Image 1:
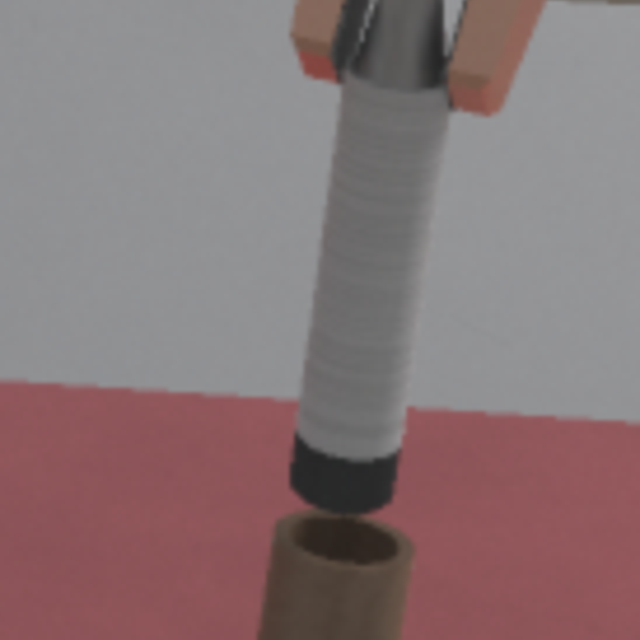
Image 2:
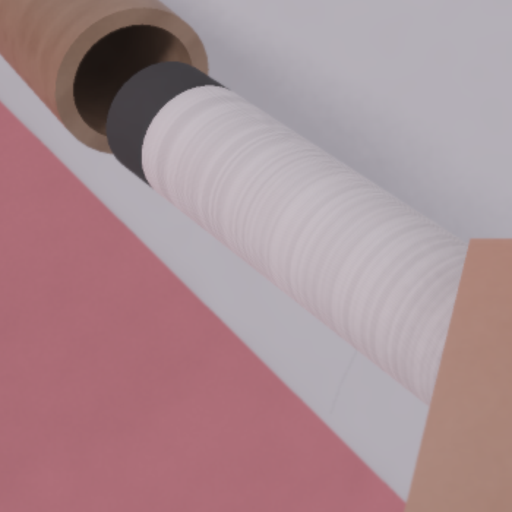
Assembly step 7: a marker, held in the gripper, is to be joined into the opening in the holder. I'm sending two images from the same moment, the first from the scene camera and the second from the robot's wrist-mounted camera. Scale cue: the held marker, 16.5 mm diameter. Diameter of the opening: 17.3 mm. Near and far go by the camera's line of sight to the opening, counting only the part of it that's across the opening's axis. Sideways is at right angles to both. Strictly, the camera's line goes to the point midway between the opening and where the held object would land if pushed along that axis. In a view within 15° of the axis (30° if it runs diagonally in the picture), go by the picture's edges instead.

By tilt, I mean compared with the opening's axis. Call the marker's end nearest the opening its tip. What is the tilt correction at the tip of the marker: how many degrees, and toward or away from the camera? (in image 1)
6° toward the camera

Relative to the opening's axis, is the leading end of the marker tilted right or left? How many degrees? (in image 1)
right, 1°

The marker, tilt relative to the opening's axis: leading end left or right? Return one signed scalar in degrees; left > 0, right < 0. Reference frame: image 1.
-1
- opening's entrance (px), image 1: (344, 539)
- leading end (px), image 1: (340, 492)
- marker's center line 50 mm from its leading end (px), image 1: (380, 206)
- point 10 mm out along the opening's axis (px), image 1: (353, 482)
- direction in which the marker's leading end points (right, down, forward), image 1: [-0.06, 0.92, 0.40]
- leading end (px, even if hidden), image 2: (159, 115)
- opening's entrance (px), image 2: (134, 82)
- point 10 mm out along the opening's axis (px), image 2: (163, 111)
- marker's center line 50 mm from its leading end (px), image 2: (380, 273)
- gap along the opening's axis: 0.78 cm
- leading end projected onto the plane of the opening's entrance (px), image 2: (136, 93)
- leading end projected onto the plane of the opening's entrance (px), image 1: (333, 537)
